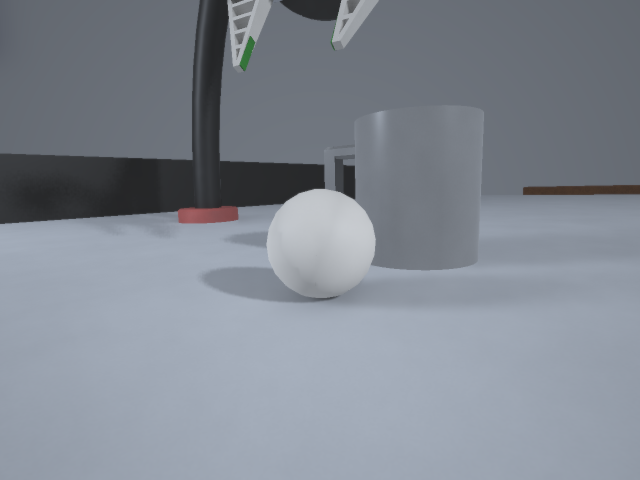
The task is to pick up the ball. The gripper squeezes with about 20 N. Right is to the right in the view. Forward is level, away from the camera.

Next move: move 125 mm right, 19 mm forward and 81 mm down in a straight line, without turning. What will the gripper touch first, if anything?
The mug
